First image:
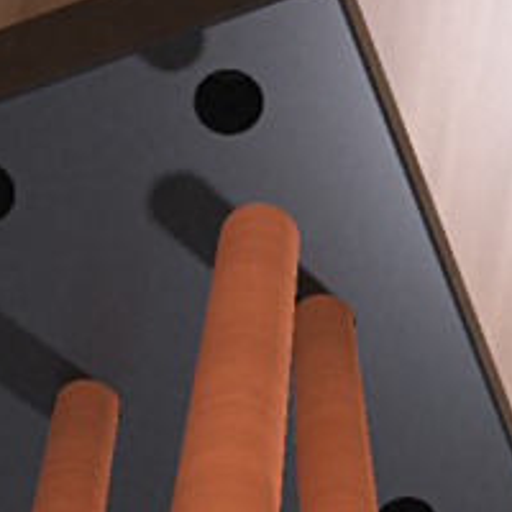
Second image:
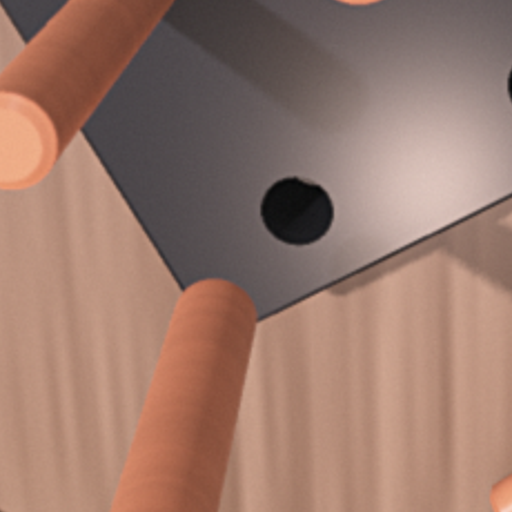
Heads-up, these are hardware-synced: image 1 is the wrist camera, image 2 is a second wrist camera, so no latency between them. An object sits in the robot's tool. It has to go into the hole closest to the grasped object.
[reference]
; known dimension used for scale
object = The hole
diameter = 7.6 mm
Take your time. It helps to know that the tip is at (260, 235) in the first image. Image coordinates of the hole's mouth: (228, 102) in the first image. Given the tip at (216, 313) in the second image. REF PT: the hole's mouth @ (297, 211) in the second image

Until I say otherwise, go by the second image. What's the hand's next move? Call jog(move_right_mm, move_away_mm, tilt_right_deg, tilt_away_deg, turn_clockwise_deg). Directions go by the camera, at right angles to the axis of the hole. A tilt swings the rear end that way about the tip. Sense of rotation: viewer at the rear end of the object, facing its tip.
jog(3.9, 0.6, -3, 2, 0)
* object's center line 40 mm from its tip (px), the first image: (231, 461)
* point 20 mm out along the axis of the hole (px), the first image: (226, 168)
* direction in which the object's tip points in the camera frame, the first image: [-0.06, -0.37, 0.93]
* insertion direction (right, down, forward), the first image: [-0.11, -0.36, 0.92]
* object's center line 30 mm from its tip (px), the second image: (174, 475)
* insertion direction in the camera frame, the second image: [0.08, -0.38, 0.92]
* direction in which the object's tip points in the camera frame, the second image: [0.02, -0.37, 0.93]
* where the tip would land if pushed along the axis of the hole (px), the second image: (263, 193)
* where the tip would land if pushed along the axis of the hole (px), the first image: (258, 122)
